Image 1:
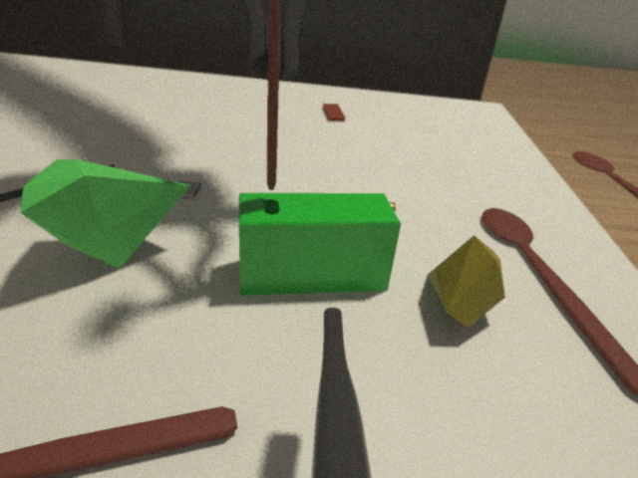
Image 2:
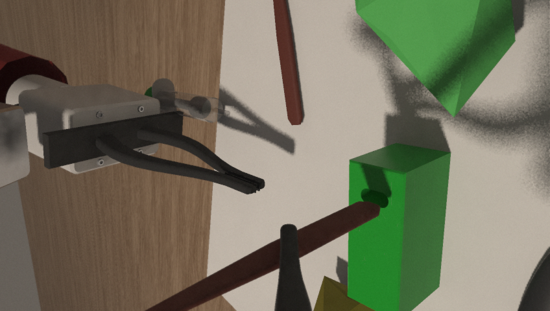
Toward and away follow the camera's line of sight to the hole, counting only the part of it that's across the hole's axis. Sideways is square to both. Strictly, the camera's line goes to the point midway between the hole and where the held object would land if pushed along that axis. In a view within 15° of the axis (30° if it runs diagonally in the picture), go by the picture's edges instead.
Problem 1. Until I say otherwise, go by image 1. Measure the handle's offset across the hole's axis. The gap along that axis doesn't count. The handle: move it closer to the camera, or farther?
Closer
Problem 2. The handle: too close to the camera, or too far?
Too far
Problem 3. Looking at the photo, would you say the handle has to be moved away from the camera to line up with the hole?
No
